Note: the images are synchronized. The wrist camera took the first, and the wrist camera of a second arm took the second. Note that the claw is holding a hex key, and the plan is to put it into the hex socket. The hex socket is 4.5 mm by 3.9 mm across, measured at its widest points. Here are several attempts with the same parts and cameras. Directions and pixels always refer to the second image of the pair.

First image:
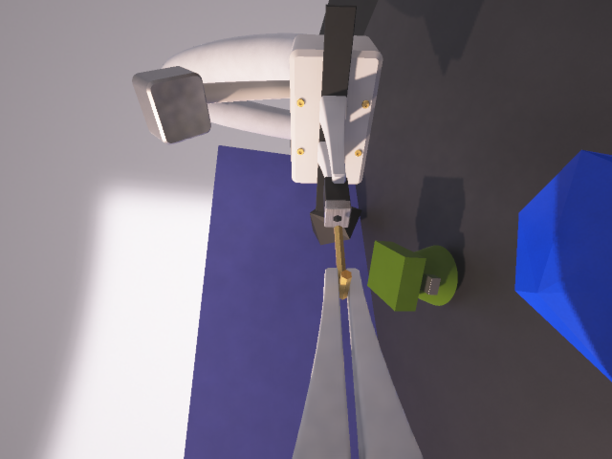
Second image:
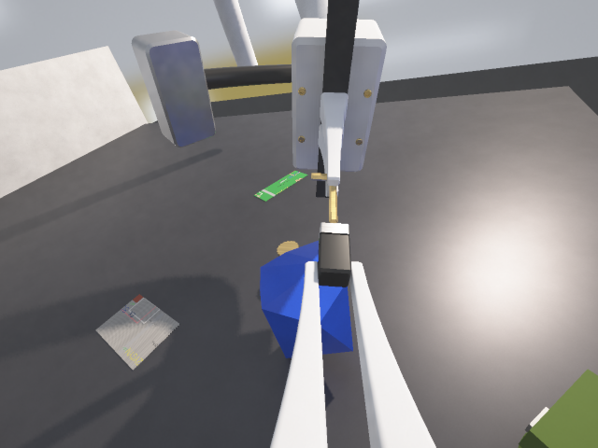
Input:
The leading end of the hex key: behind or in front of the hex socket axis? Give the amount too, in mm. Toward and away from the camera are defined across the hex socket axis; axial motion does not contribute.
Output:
0.0 mm

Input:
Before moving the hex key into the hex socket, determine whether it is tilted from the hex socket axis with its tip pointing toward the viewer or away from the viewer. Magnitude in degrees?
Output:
0 degrees

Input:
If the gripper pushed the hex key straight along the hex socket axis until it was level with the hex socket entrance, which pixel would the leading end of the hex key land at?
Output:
(333, 231)

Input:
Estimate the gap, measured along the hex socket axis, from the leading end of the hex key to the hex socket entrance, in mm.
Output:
5.7 mm

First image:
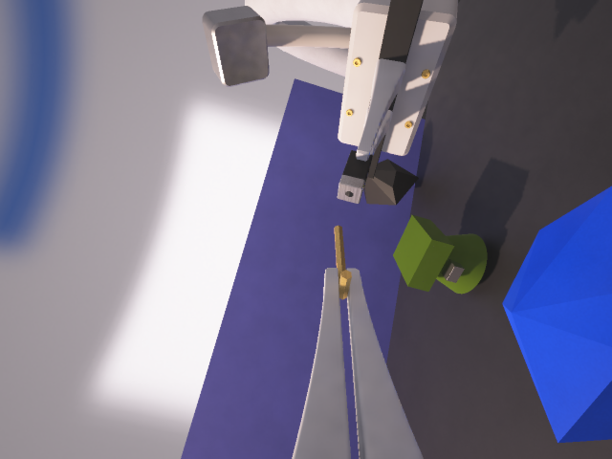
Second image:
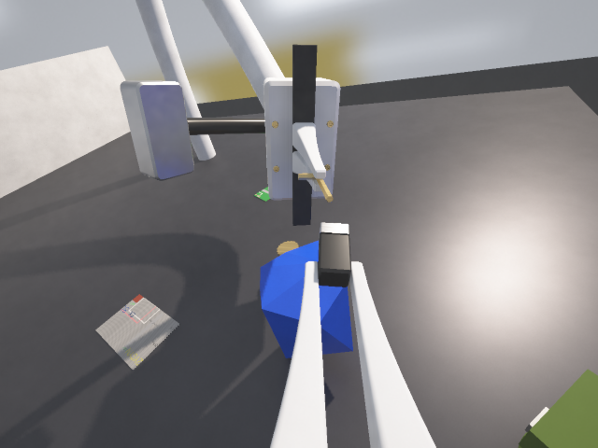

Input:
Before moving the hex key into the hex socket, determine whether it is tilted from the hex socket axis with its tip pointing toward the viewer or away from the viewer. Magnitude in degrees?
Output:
Toward, 16 degrees

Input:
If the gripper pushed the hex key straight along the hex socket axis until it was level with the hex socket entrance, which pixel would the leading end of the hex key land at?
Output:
(329, 231)

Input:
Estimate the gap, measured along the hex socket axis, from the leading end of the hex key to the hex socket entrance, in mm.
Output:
21.1 mm

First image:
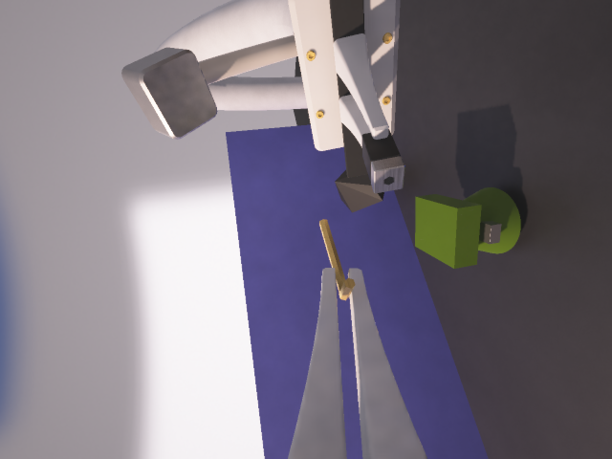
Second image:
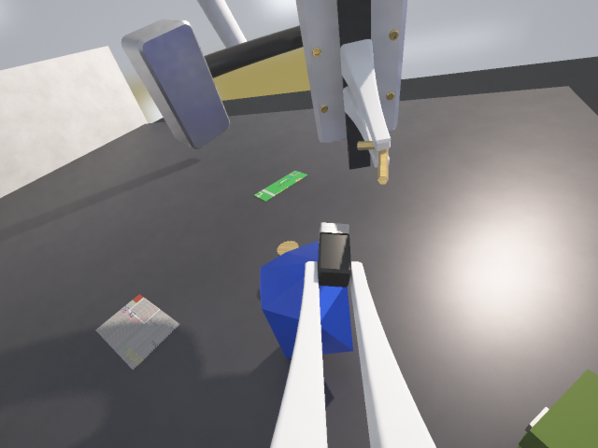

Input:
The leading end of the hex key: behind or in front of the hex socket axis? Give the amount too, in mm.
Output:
In front, 23.5 mm

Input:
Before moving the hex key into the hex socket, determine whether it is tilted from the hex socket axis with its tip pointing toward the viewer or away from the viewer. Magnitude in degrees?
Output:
Toward, 9 degrees

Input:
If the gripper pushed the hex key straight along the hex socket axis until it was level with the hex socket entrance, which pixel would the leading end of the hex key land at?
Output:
(383, 183)

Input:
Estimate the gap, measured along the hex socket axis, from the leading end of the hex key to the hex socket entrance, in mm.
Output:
1.4 mm
